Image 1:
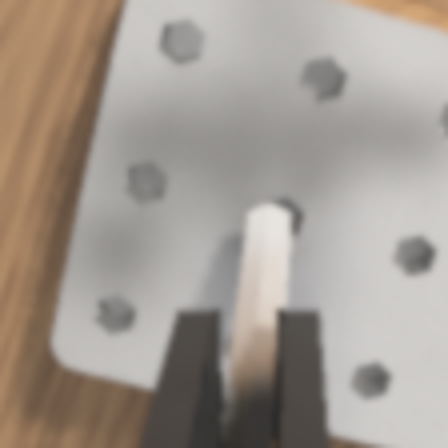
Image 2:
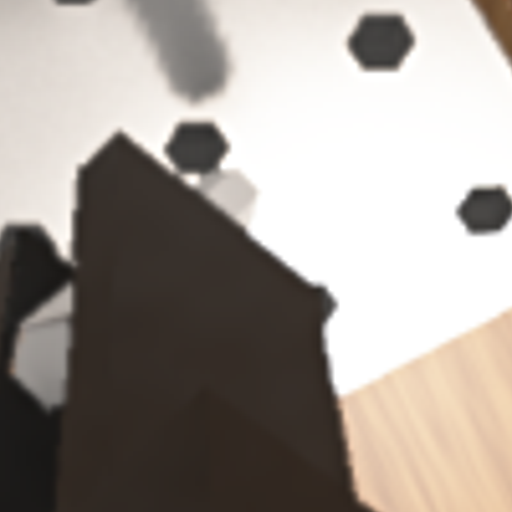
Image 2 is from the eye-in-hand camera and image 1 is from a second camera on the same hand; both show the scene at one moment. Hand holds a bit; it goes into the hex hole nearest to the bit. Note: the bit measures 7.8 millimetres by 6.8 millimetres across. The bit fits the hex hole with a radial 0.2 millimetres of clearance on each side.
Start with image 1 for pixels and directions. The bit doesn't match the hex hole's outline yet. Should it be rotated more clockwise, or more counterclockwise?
It should be rotated more clockwise.

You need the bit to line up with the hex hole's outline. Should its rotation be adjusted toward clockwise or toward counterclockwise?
It should be adjusted toward clockwise.

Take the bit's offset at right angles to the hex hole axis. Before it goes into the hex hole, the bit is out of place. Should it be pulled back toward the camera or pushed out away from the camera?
Pushed out

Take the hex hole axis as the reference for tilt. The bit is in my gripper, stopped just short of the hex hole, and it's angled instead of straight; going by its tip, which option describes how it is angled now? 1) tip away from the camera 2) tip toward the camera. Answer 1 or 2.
2

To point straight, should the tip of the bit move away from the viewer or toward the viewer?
away

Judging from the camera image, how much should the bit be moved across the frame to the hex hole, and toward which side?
2.0 mm toward the right
